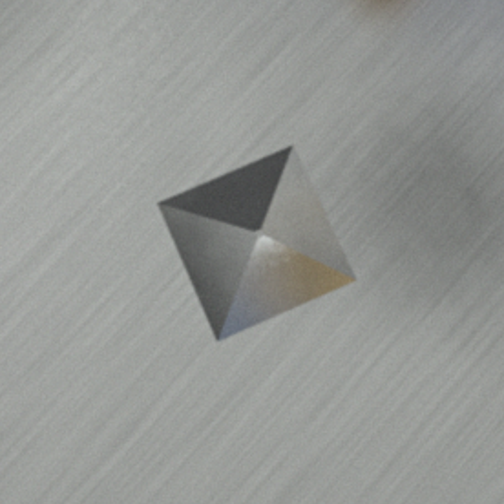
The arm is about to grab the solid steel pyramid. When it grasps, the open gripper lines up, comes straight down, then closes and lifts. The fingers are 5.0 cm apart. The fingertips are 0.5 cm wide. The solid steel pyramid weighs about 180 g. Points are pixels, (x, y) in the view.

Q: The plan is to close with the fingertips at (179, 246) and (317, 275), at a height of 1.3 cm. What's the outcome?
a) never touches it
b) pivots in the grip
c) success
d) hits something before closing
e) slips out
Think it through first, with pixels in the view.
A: Way in: clear.
The fingers overlap it by 0.4 cm from their tips.
They meet a corner or a slope.
That's too steep for friction to hold.
Answer: e
